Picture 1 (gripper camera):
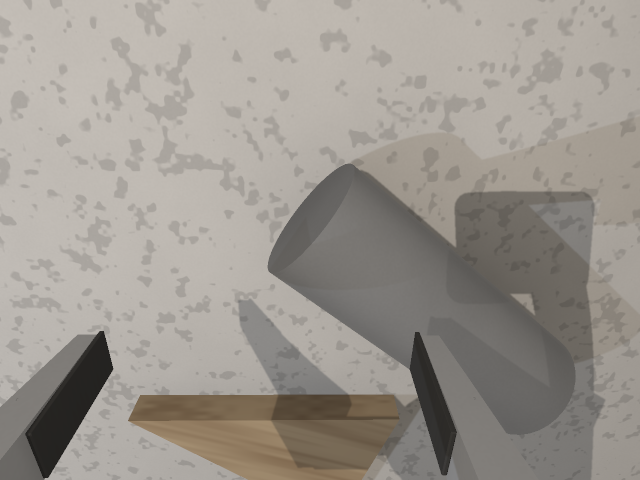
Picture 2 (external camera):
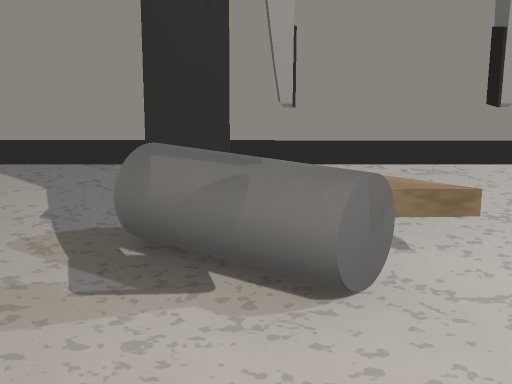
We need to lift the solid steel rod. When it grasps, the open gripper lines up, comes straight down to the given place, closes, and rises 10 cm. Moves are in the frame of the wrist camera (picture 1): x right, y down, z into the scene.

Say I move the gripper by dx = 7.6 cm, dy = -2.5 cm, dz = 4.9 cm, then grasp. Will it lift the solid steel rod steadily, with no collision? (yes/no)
no

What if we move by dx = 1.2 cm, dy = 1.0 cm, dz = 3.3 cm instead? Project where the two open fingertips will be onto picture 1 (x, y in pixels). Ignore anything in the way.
(205, 355) and (427, 356)

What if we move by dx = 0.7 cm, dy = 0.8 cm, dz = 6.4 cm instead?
(215, 326) and (393, 327)

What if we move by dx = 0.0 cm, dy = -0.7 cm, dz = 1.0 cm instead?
(129, 309) and (403, 310)

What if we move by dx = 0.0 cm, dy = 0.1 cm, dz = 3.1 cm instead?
(162, 326) and (389, 327)

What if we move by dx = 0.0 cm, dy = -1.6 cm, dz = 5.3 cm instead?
(187, 263) and (378, 265)

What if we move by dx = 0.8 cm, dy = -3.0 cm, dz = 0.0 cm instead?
(147, 213) and (449, 217)
